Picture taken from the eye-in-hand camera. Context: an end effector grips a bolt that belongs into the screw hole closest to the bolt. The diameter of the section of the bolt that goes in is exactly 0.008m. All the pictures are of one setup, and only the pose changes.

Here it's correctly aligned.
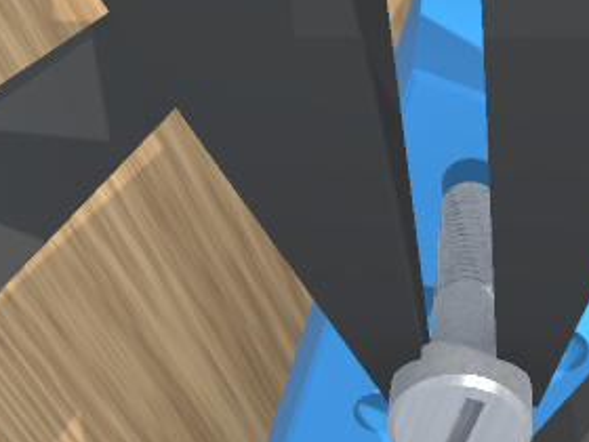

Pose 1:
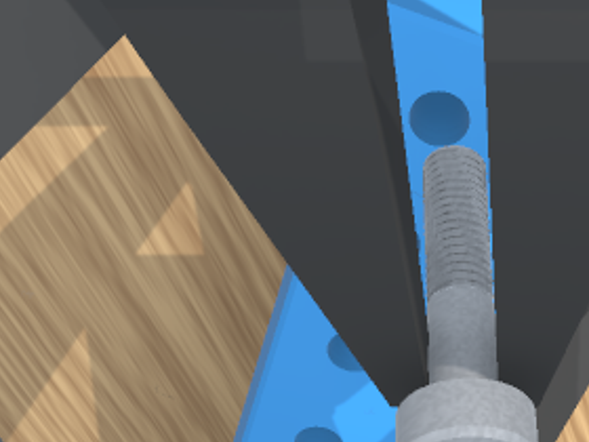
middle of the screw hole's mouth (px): [439, 119]
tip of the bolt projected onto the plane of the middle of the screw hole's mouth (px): [458, 101]
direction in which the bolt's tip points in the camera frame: [-0.06, -0.85, 0.52]

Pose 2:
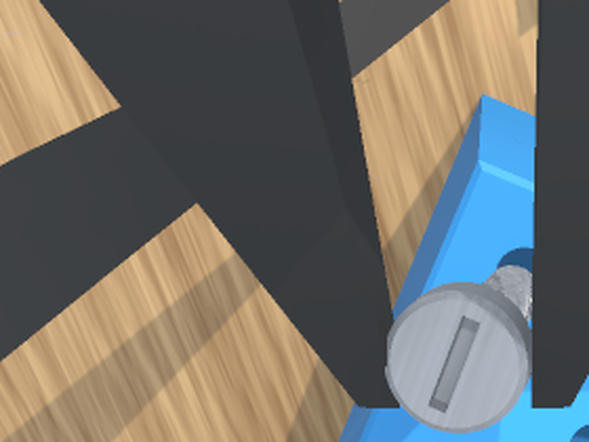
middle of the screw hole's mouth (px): [524, 274]
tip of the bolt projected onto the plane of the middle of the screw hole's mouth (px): [512, 269]
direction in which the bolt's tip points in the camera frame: [0.13, -0.28, 0.95]

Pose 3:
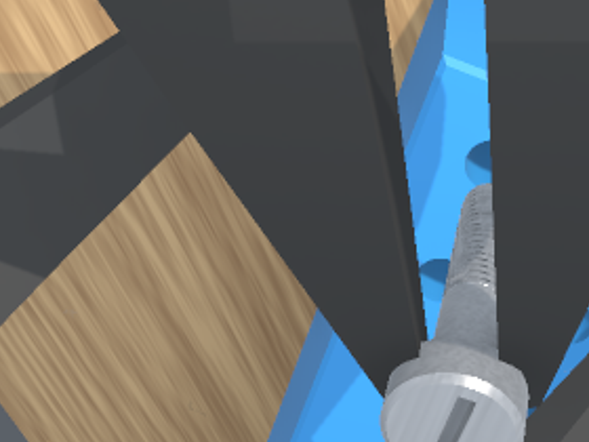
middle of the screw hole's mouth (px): [493, 166]
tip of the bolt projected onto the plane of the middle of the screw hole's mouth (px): [494, 138]
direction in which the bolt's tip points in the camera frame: [0.08, -0.68, 0.73]

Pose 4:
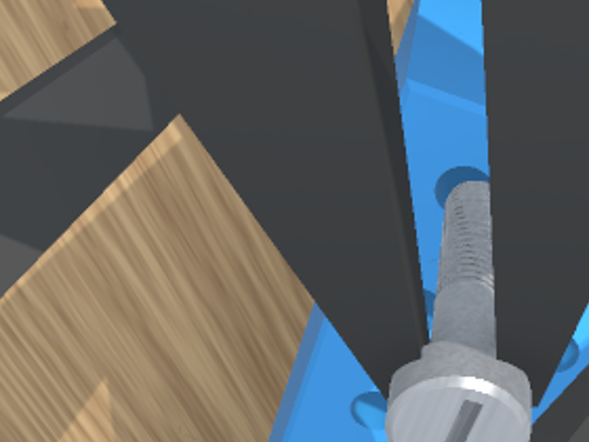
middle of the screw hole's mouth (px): [464, 192]
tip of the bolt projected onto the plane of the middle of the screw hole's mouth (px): [478, 170]
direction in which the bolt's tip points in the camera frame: [0.02, -0.69, 0.72]

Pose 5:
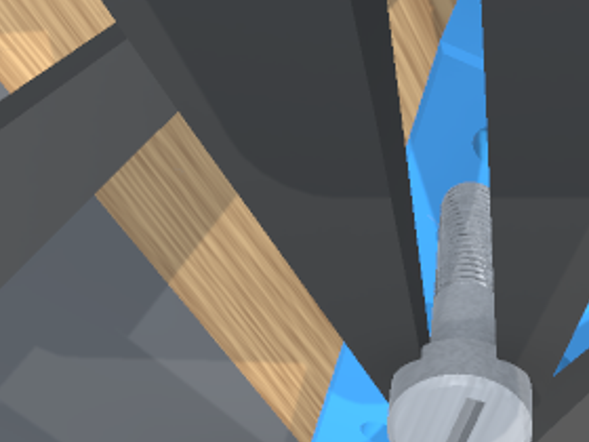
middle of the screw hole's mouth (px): [502, 149]
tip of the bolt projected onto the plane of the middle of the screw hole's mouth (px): [494, 143]
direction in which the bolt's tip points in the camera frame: [0.00, -0.68, 0.73]

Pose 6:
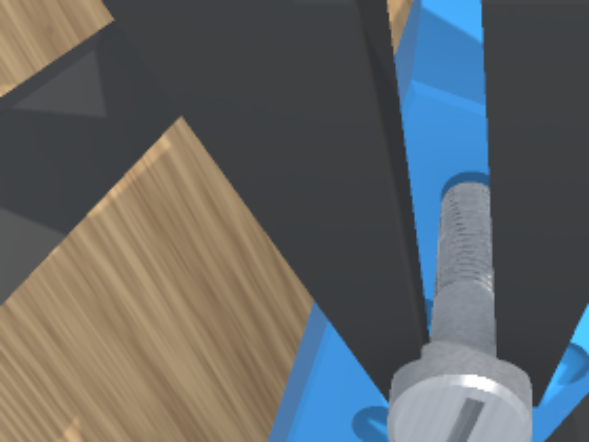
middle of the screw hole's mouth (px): [472, 198]
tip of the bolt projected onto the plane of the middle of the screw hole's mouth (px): [471, 198]
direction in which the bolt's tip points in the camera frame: [0.00, -0.68, 0.73]

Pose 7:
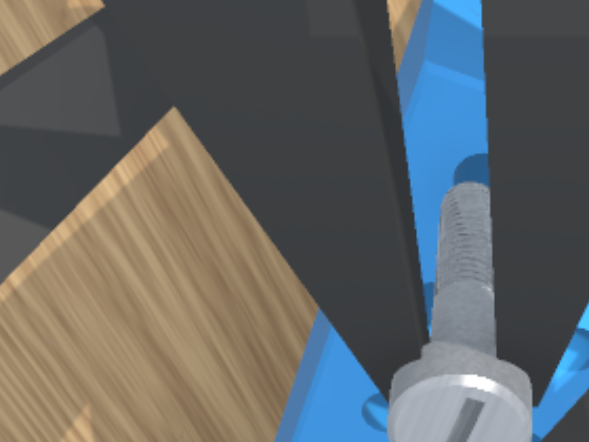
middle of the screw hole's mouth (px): [484, 181]
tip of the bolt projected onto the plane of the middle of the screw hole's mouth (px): [472, 194]
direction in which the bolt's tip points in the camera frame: [0.00, -0.68, 0.73]
